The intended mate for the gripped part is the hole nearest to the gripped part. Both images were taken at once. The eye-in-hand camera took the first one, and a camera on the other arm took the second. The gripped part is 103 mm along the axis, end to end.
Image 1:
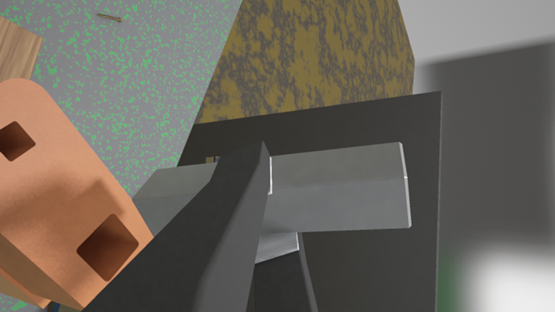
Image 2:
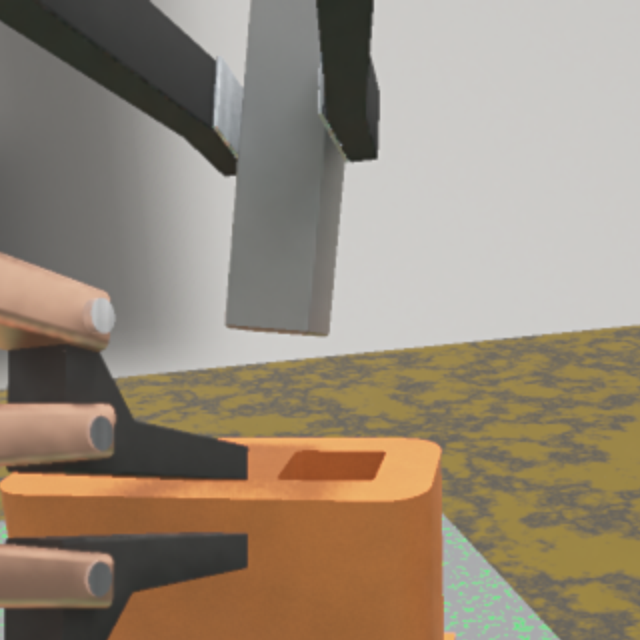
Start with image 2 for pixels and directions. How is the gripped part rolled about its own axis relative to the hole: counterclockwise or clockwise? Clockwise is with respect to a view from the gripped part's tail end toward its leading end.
Clockwise
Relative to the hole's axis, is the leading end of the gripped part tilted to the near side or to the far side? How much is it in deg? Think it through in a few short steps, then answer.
If it were straight, the gripped part would be seen about 80° from end-on
It's seen about 91° from end-on
Its tail end leans 91 - 80 = 11° to the far side, so its leading end points to the near side
Answer: 11° to the near side
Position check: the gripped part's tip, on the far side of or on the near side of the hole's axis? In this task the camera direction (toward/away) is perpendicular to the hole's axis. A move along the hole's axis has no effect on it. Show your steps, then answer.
Image 2: leading end at (277, 332), hole at (332, 465)
Image 1: leading end at (154, 202), hole at (110, 247)
Let g be the gap along the axis, d the offset away from image 2's camera, and s the offset to the right in image 2
s ≈ -11.6 mm
In image 2 it looks 33.8 mm out along the axis: 0.95 g + 0.31 d + 0.01 s = 33.8
In image 1 it looks -20.8 mm across the axis (down is positive): -0.94 d + 0.33 s = -20.8
Solving: g = 29.8 mm, d = 18.1 mm
Answer: Far side
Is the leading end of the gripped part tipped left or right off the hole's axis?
Left
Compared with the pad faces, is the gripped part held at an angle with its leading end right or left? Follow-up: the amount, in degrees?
7° left
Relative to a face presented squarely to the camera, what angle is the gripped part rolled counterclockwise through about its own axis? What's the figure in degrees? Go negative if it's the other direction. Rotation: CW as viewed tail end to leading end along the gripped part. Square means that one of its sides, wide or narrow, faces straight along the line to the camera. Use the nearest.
-17
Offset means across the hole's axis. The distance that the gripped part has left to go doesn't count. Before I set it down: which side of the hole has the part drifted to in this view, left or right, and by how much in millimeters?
Left, 11.6 millimeters
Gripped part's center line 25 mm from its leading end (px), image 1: (205, 198)
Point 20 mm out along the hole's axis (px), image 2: (328, 384)
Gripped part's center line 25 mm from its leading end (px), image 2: (286, 231)
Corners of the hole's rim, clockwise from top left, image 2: (296, 450), (387, 450), (373, 481), (274, 480)
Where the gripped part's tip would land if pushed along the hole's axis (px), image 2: (285, 446)
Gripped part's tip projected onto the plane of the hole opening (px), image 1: (113, 201)
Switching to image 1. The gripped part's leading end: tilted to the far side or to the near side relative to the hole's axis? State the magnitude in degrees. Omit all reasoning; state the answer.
13° to the near side
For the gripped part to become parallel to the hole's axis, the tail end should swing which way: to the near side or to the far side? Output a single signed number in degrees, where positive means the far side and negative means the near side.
-13
